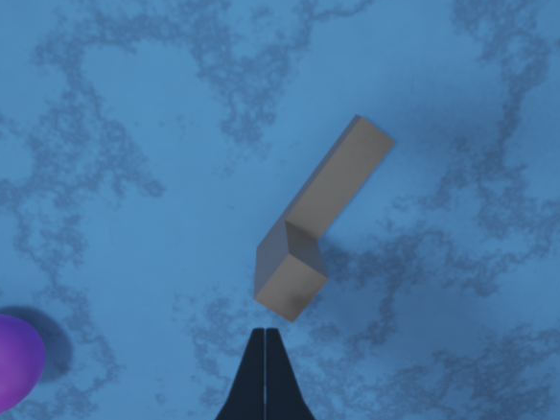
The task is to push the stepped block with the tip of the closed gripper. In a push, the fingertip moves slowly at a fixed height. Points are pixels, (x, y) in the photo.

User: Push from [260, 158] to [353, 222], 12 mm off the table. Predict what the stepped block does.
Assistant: It slides, and turns clockwise by about 50° (seen from above).
